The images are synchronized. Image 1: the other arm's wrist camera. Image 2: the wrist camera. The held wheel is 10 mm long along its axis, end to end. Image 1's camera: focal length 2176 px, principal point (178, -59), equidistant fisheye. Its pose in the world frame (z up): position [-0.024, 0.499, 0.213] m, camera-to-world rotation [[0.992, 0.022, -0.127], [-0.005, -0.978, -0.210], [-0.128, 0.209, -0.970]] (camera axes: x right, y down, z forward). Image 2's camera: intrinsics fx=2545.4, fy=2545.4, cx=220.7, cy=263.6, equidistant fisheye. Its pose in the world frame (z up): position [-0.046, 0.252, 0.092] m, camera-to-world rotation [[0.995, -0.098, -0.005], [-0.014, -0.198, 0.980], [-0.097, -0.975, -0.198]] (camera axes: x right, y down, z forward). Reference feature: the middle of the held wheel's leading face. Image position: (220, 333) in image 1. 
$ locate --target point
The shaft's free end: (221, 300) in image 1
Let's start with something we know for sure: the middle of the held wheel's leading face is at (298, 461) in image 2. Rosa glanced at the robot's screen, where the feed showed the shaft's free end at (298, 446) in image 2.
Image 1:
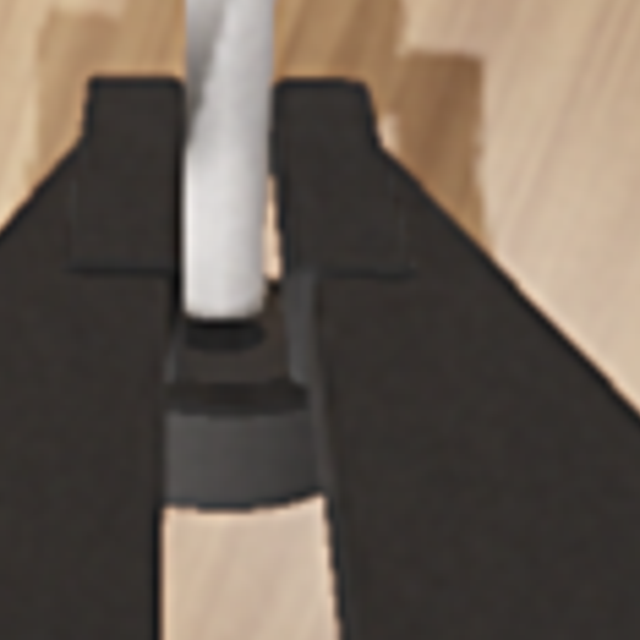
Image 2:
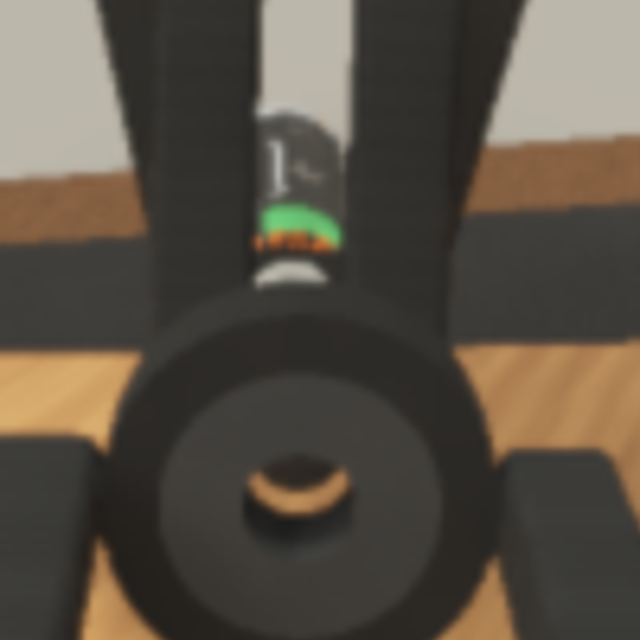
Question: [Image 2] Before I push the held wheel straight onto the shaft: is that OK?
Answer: Yes. It's lined up and straight, so guide it straight on.
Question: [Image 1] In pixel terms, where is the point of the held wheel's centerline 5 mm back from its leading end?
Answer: (218, 385)
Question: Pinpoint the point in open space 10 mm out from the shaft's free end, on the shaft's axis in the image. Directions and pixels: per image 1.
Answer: (217, 405)
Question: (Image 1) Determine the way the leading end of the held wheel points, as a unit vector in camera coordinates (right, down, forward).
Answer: [0.03, -0.96, -0.27]
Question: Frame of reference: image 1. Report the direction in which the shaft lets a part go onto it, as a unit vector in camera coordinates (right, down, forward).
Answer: [0.02, -0.97, -0.26]
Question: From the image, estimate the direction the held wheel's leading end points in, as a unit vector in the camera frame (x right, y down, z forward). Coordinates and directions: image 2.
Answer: [0.02, -0.26, 0.97]
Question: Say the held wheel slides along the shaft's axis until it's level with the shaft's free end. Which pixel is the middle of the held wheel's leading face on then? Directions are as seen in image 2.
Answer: (298, 447)
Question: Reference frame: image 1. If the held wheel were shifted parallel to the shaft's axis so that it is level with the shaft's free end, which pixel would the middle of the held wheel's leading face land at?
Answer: (221, 299)
